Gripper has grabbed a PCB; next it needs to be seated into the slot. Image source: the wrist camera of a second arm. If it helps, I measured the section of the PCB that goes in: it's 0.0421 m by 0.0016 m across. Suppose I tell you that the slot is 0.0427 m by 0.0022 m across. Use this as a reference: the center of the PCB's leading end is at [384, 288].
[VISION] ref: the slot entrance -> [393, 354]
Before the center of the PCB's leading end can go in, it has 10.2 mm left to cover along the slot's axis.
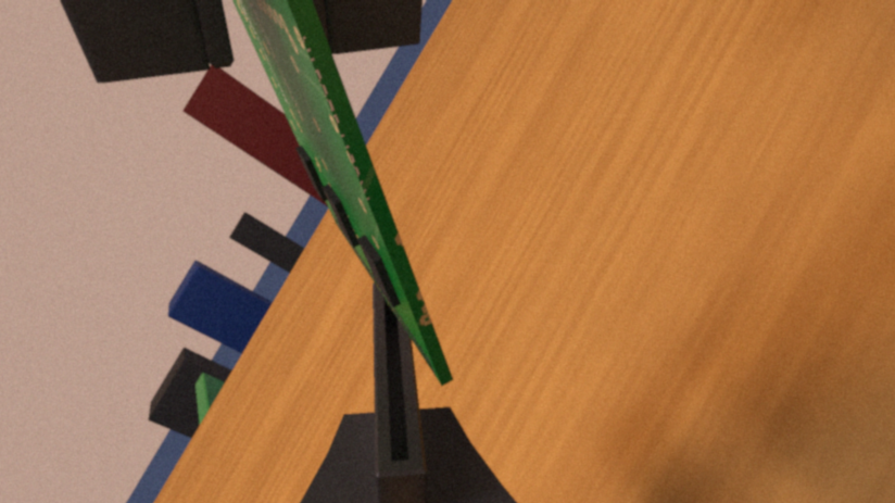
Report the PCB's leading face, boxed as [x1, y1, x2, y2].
[336, 221, 453, 386]
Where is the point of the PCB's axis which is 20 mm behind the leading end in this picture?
[334, 172]
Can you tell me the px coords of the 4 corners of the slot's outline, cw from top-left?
[383, 285], [394, 284], [409, 459], [391, 461]
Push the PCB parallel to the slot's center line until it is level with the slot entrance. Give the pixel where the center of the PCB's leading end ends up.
[388, 345]
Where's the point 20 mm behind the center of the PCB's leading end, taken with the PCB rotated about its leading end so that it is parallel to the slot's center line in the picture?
[374, 151]
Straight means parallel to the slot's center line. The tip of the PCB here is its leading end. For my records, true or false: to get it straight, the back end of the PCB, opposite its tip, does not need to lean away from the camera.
False
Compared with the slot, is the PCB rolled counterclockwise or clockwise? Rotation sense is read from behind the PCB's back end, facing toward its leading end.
Counterclockwise
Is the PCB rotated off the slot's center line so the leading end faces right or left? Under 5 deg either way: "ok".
Right
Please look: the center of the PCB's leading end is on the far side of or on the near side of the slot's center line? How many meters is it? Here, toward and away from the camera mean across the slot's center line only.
Far side, 0.0025 m
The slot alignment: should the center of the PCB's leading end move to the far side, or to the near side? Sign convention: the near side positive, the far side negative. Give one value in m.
0.0025
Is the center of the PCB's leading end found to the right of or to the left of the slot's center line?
Left
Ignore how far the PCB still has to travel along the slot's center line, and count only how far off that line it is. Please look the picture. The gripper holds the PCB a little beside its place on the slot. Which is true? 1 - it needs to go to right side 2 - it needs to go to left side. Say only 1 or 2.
1
